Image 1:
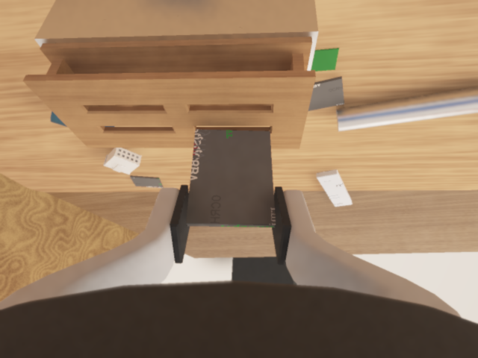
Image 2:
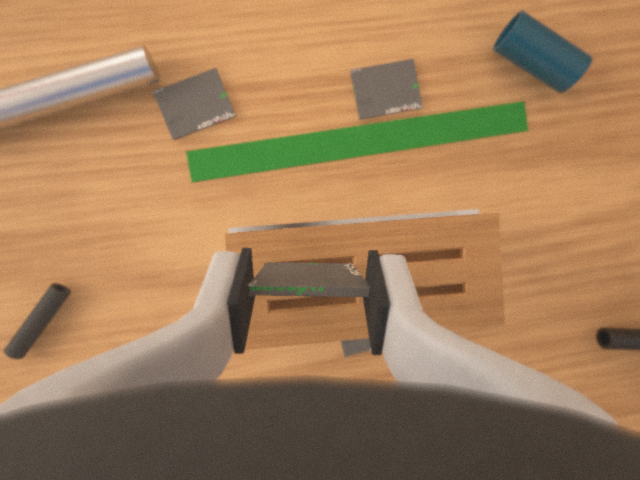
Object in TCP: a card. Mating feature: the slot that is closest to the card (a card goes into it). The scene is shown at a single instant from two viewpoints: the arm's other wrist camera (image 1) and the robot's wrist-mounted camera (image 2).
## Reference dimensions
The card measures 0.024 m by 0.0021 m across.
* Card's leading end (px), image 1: (232, 131)
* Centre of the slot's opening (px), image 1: (232, 129)
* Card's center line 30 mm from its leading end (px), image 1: (231, 218)
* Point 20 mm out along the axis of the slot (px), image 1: (228, 185)
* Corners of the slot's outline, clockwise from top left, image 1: (193, 127), (270, 127), (270, 132), (195, 132)
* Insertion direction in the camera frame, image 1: [0.05, -0.89, 0.45]
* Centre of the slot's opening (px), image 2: (310, 266)
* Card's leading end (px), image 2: (309, 266)
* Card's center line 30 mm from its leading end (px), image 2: (309, 289)
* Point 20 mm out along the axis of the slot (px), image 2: (314, 276)
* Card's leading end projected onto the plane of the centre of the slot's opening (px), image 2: (309, 266)
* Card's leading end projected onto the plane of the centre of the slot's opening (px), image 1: (232, 130)
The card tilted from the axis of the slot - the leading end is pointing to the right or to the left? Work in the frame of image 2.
Right
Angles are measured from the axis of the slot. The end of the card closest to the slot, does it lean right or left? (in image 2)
It leans right.
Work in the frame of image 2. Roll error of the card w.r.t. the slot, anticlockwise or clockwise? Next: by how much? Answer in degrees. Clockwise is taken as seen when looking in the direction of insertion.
Clockwise, 5°
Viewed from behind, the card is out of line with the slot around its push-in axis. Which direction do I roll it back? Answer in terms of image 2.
Counterclockwise
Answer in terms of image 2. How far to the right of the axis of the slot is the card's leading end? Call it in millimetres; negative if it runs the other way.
-0.3
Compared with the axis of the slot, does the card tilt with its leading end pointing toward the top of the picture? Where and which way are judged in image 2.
Yes
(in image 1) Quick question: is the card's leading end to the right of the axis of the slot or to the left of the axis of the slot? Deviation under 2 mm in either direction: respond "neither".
neither
